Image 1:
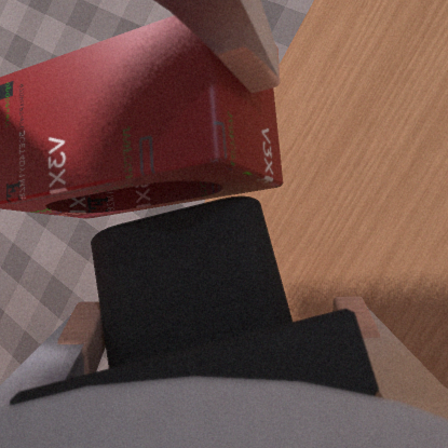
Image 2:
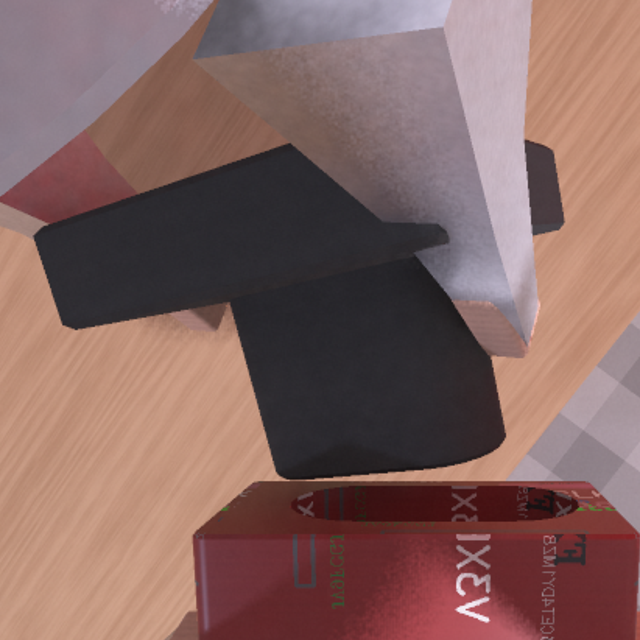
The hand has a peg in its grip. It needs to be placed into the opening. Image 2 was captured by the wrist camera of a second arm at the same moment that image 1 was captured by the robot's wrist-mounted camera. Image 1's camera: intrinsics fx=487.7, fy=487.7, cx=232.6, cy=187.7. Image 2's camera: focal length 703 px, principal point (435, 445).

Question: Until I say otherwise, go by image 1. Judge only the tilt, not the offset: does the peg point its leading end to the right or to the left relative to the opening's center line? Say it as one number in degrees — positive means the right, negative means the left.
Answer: -8

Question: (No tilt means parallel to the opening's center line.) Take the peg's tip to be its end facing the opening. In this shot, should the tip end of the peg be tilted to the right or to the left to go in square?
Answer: It should be tilted to the right.

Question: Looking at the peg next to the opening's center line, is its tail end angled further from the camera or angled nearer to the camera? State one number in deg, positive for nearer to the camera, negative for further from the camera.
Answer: 10

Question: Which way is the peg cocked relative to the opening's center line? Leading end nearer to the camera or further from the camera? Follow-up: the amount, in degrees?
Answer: 10° further

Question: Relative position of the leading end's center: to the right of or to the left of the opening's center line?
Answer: right

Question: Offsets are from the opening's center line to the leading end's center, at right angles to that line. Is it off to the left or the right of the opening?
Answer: right

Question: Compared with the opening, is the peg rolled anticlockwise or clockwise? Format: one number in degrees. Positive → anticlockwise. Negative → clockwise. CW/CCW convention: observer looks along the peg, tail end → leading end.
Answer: -23

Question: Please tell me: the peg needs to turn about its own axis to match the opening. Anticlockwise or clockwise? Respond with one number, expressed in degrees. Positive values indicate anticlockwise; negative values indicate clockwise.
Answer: 23

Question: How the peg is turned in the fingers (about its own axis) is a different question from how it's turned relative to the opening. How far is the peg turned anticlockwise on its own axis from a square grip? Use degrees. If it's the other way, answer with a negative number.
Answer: 4

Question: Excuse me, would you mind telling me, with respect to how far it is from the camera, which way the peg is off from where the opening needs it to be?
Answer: Too far from the camera

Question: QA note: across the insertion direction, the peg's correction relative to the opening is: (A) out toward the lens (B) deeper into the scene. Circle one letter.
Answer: A
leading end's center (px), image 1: (176, 221)
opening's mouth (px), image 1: (132, 198)
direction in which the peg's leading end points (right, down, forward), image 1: [-0.23, -0.91, 0.33]
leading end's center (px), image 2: (387, 458)
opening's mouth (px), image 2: (434, 501)
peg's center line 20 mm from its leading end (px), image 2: (359, 337)
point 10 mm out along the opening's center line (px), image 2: (434, 438)
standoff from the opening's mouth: 5.8 mm
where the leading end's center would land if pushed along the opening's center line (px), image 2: (388, 492)
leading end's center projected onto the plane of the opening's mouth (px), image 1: (174, 197)

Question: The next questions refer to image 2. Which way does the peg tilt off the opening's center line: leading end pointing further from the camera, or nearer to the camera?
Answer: further
